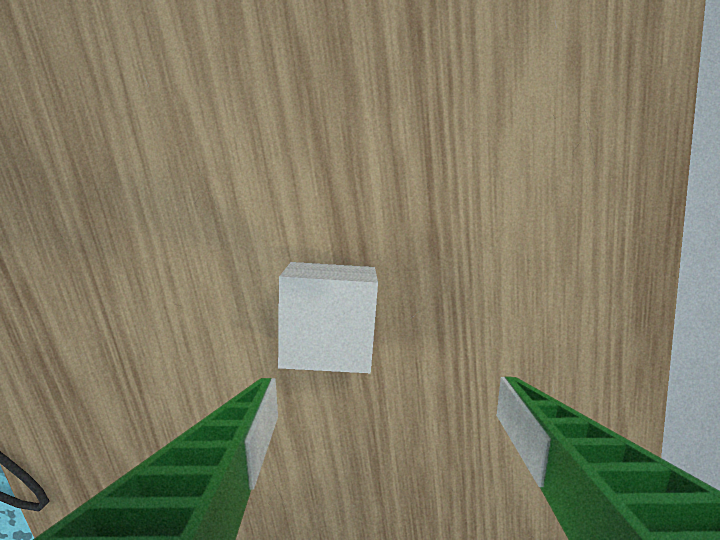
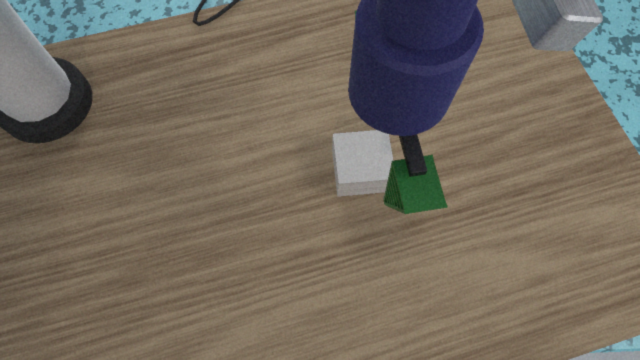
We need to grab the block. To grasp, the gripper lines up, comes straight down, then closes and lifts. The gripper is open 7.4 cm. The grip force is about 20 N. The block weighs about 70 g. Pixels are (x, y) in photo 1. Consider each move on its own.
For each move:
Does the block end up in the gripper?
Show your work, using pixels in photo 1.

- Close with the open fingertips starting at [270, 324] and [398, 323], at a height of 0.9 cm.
Way in: clear.
The fingers overlap it by 2.2 cm from their tips.
Width at the pads: 4.8 cm
Once gripped, the pads press on it head-on.
Weight: about 70 g
Center of mass: [328, 315], 0.8 cm horizontally from the middle of where it's gripped
The pads can hold that.
Answer: Yes

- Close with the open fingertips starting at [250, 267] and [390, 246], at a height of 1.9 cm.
Way in: clear.
The fingers overlap it by 1.3 cm from their tips.
They only catch its edge, so the first finger pushes it aside.
Answer: No

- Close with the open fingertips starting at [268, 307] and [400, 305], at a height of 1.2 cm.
Way in: clear.
The fingers overlap it by 1.9 cm from their tips.
Width at the pads: 4.8 cm
Once gripped, the pads press on it head-on.
Weight: about 70 g
Center of mass: [328, 315], 0.4 cm horizontally from the middle of where it's gripped
The pads can hold that.
Answer: Yes
